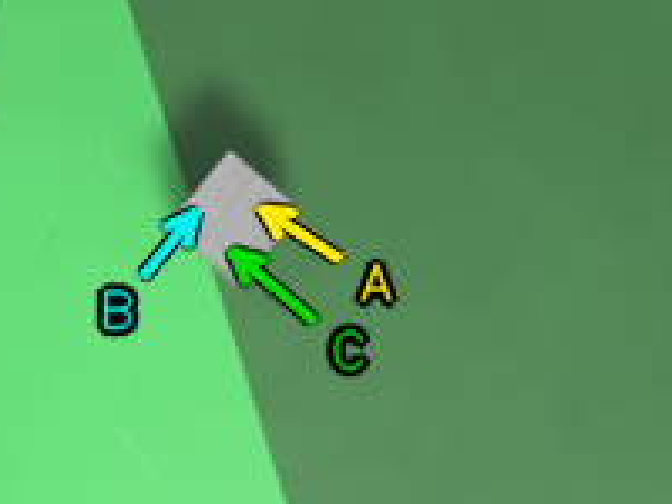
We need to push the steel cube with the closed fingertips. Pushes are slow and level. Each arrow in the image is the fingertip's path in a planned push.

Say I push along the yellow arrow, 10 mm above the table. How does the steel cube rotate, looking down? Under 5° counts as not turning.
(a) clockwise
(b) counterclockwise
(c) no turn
b
